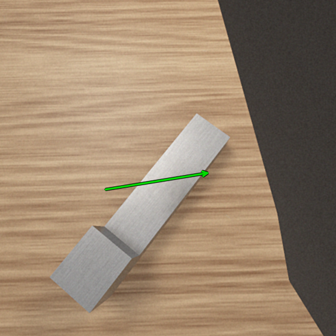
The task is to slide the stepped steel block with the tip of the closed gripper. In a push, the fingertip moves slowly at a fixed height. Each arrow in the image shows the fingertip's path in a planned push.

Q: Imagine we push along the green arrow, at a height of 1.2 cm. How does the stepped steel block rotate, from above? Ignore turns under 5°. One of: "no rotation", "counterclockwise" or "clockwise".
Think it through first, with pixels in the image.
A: The push goes from (105, 189) to (207, 173).
In the image, it goes mostly right.
The center of mass is at (141, 217).
The push's line passes above the center of mass.
Pushing right, above the center of mass, turns it clockwise.
Answer: clockwise
